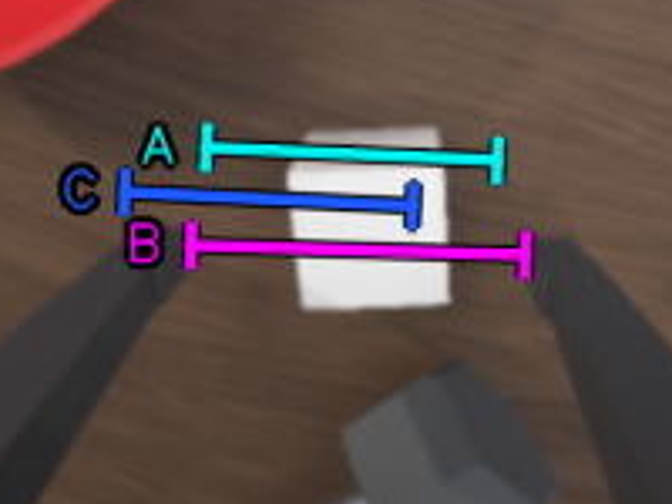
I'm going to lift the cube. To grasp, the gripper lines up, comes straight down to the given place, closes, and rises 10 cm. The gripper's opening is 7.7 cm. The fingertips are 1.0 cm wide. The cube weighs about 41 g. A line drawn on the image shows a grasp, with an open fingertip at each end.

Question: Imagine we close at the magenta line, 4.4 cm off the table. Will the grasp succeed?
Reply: No.
